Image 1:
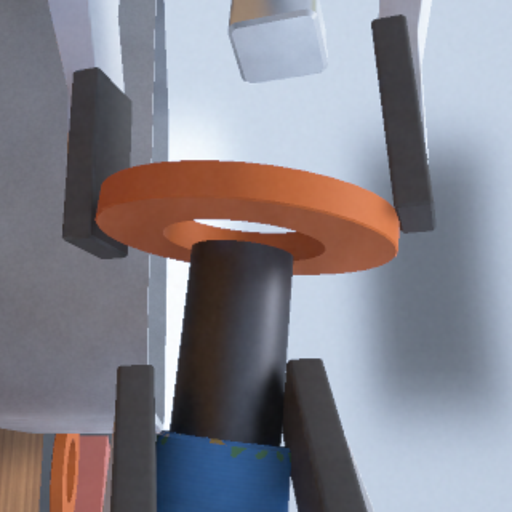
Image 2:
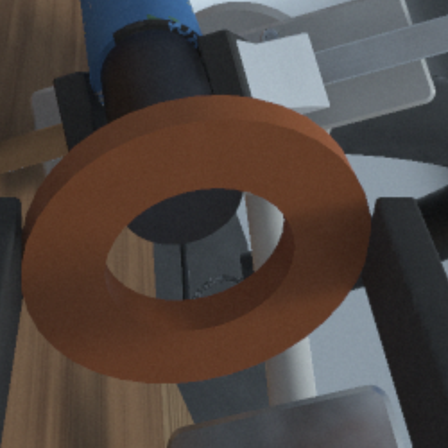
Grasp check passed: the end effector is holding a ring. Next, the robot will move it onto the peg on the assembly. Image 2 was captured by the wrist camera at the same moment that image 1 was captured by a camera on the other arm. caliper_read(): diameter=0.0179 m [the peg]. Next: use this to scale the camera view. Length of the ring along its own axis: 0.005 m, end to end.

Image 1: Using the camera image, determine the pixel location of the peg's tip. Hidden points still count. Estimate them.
(242, 252)
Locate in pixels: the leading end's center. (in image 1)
(243, 242)
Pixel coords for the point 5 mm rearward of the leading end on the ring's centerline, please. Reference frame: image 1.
(246, 213)
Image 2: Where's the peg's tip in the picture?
(181, 197)
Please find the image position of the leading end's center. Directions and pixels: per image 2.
(193, 233)
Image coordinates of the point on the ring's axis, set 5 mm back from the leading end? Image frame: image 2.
(200, 261)
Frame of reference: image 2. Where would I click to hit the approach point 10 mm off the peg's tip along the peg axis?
(195, 253)
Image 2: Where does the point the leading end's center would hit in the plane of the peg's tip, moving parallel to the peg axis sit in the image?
(193, 232)
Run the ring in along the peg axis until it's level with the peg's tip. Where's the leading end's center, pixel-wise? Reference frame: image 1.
(243, 243)
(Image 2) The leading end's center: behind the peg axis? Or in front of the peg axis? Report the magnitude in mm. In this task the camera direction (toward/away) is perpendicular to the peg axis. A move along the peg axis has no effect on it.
behind, 7.2 mm
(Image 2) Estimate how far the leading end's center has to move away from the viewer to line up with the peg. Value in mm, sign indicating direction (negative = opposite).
-7.2
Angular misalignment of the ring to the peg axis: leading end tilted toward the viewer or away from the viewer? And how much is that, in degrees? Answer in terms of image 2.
0°
